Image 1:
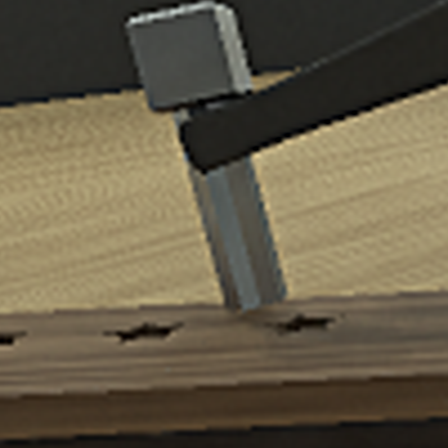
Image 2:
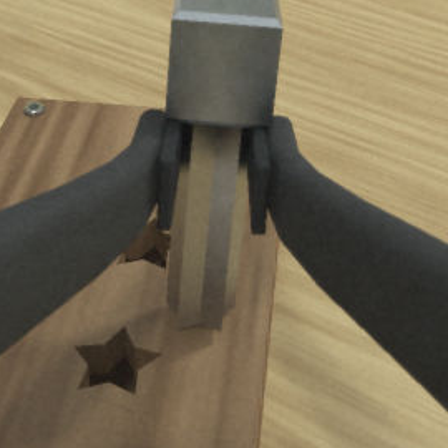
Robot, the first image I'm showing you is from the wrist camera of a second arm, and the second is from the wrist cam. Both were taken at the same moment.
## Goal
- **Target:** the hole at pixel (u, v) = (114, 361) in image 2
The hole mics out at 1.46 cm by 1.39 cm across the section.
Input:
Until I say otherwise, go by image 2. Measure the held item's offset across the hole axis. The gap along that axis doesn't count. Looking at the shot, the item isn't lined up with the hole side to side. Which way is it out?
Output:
Right
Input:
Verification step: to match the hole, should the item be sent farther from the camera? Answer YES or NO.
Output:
NO
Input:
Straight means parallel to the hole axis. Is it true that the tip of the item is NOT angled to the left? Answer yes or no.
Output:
no
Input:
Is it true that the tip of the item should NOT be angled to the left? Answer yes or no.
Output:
yes
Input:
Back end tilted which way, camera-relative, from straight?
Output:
Away from the camera.
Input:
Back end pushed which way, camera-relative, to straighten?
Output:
Toward the camera.
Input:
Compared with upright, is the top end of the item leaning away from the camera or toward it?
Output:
away
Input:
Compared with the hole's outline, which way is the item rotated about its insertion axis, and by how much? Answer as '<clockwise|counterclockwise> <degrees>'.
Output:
counterclockwise 6
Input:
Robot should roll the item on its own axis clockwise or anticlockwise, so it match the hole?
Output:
clockwise
